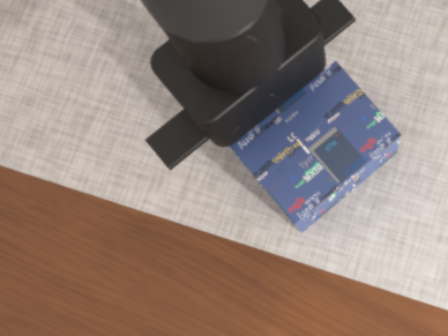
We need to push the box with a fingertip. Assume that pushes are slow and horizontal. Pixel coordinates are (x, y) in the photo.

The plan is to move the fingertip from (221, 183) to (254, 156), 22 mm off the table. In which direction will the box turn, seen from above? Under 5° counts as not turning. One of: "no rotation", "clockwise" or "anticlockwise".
clockwise
